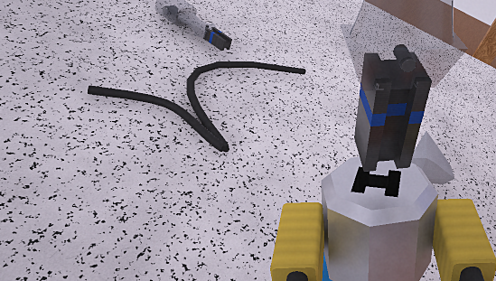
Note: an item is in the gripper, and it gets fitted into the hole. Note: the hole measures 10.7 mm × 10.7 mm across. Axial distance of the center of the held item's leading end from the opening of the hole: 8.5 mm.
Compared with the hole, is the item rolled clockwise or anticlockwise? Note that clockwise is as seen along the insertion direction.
Anticlockwise
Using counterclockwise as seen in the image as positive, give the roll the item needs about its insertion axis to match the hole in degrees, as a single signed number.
-23
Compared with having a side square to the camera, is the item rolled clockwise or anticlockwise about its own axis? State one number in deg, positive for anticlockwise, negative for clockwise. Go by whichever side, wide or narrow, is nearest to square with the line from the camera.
+22
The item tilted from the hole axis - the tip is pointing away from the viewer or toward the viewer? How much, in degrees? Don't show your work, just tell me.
14 degrees away
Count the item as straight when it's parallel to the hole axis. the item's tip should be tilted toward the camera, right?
yes
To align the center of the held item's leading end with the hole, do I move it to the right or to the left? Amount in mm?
0.6 mm left
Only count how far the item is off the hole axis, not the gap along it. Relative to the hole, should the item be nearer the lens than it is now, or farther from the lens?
Farther
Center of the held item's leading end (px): (380,153)
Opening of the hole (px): (377,181)
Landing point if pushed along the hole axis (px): (379,185)
